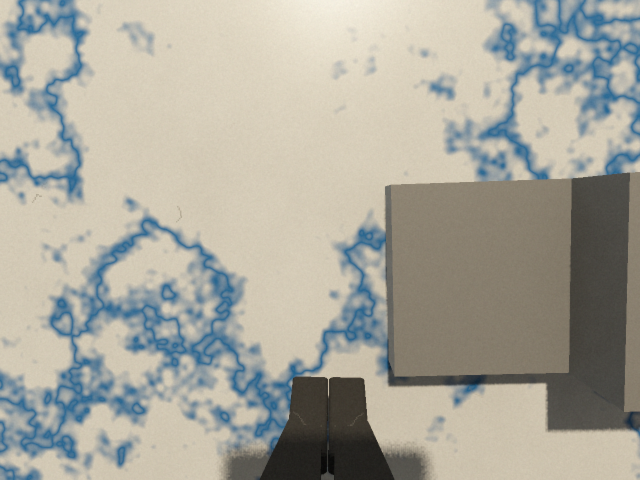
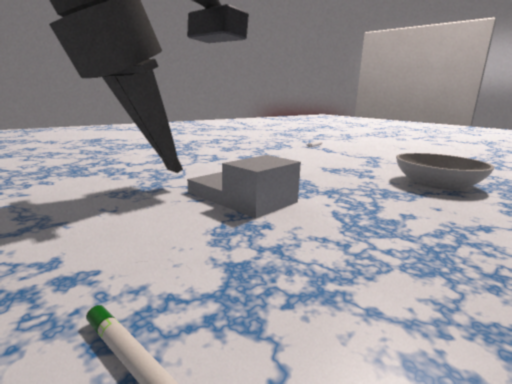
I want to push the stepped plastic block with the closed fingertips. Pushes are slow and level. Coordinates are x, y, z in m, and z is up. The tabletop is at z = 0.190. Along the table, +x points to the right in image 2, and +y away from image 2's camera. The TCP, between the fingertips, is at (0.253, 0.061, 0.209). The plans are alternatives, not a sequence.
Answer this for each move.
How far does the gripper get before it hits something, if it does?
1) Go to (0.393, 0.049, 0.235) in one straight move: About 0.076 m
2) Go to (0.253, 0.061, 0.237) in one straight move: All the way
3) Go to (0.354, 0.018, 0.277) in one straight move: All the way
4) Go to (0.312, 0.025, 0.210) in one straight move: About 0.058 m
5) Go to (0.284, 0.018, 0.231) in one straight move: All the way
